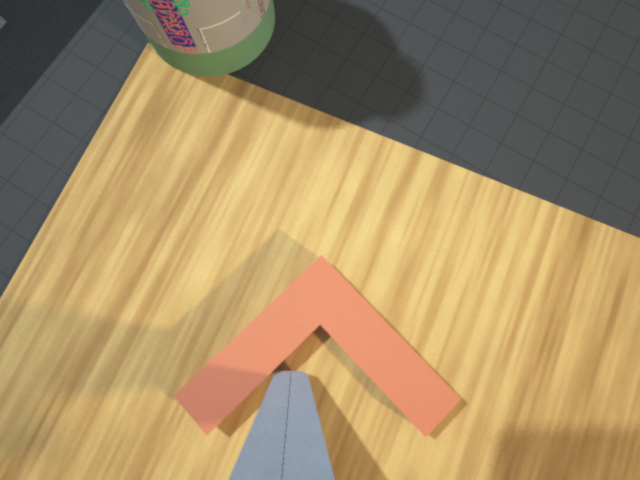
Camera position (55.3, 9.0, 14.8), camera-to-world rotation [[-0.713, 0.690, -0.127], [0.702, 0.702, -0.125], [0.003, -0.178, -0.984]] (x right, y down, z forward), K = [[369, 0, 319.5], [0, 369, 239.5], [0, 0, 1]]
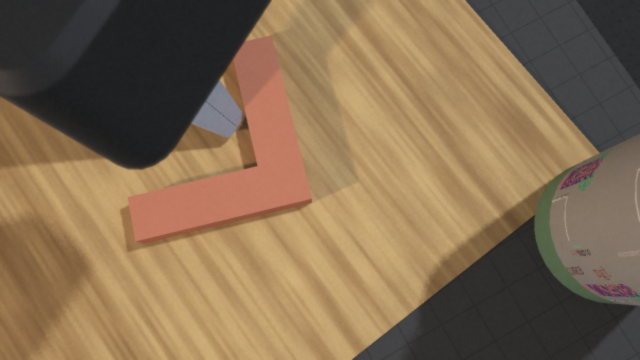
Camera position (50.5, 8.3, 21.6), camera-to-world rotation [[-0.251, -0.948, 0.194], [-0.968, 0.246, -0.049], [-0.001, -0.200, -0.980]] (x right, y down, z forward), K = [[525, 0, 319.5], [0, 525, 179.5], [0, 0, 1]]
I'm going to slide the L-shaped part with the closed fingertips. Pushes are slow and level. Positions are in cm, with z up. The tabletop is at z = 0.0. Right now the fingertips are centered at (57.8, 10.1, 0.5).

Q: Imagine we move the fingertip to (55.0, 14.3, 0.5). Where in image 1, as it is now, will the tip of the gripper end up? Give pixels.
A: (424, 404)

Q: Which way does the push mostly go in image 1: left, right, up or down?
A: right

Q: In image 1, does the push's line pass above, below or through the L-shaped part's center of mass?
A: Below it

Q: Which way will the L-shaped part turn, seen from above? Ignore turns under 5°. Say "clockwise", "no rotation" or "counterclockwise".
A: counterclockwise
